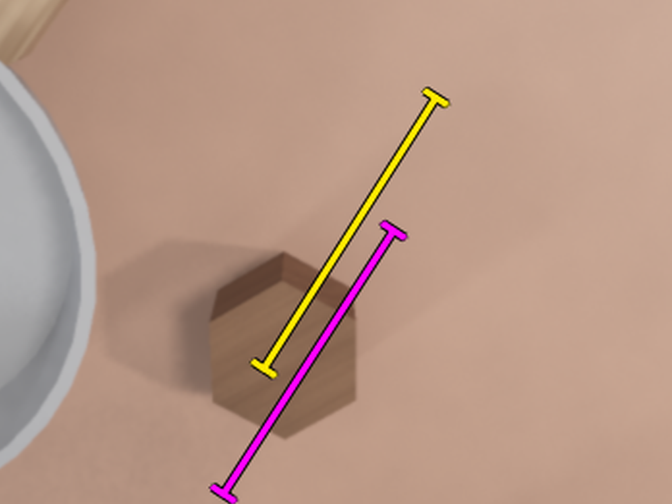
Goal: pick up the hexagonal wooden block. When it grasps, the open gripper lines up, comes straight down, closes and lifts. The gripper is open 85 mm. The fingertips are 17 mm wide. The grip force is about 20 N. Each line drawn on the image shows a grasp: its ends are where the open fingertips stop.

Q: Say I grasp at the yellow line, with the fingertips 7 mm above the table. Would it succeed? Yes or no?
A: No
